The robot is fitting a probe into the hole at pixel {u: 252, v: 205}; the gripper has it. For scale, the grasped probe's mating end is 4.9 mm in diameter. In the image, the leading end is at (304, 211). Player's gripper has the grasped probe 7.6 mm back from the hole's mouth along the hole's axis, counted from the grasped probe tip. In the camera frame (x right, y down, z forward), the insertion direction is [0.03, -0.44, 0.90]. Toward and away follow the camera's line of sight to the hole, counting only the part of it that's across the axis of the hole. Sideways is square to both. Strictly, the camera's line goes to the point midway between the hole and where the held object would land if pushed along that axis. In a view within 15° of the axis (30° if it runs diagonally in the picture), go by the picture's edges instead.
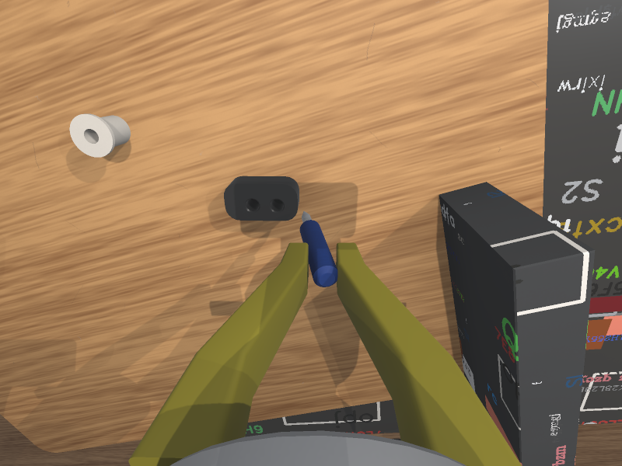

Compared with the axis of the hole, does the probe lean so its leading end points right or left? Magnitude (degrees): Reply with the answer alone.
Left, 11 degrees
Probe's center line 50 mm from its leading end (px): (320, 260)
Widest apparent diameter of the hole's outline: 13 px
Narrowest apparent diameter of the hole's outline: 12 px
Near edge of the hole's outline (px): (254, 199)
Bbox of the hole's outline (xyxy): [245, 199, 259, 211]
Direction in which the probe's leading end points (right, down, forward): [-0.16, -0.47, 0.87]
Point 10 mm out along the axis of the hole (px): (248, 212)
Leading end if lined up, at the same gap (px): (249, 210)
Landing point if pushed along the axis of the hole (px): (304, 206)
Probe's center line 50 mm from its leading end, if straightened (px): (297, 257)
